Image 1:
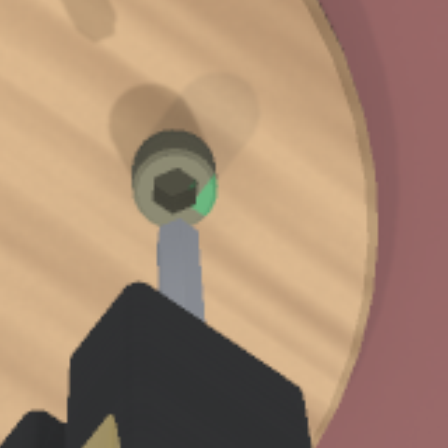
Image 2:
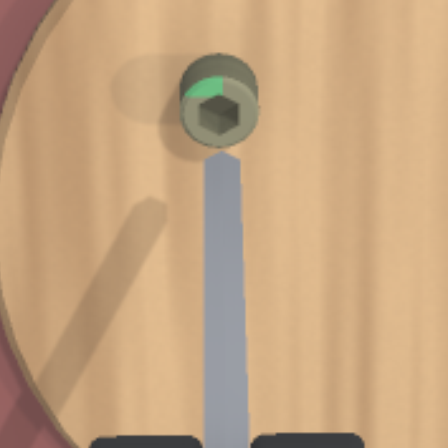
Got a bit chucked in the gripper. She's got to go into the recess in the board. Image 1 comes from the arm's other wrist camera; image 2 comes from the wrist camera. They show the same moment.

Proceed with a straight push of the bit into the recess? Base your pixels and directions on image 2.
Yes. It's lined up and straight, so slide it straight in.
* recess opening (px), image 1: (175, 191)
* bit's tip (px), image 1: (177, 238)
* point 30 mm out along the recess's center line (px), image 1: (184, 347)
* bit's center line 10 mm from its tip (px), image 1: (180, 289)
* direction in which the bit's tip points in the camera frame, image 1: [-0.04, -0.43, 0.90]
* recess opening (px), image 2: (219, 114)
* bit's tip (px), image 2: (222, 168)
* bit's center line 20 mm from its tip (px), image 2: (224, 302)
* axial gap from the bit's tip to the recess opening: 10 mm
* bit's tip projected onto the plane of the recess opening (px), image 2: (220, 113)
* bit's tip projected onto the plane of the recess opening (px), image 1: (174, 193)
